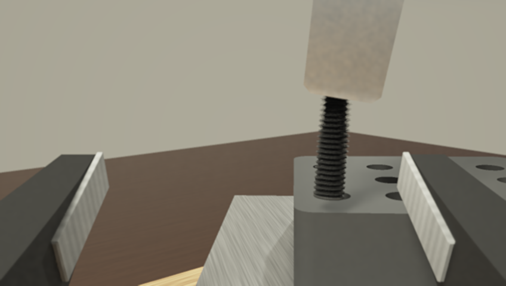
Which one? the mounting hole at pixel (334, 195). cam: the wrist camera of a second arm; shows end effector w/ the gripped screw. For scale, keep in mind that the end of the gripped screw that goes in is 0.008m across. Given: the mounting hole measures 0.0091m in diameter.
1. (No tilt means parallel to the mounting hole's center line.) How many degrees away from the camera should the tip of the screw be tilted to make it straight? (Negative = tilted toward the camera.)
4°
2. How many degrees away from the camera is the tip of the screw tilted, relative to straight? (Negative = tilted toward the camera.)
-4°
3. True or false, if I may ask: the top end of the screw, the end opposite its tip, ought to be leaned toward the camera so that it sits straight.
True
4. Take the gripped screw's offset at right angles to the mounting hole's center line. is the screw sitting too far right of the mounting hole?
no
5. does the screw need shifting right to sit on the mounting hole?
yes
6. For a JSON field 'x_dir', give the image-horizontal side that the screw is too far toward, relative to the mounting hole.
left
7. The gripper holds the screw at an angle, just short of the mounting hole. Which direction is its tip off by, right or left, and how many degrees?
Left, 4 degrees
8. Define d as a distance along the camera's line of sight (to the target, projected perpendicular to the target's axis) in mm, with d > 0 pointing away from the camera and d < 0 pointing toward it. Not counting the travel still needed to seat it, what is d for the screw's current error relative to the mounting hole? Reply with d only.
-14.9
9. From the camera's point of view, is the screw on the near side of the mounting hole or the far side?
The near side.
